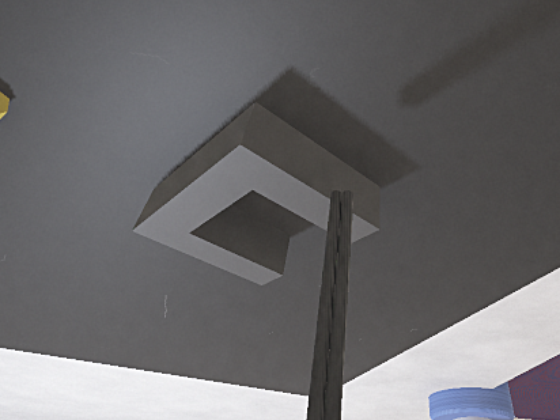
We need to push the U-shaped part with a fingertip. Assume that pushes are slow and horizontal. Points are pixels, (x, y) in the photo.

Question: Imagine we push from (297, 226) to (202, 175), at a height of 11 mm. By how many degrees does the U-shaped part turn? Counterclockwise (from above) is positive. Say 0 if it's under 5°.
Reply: 0
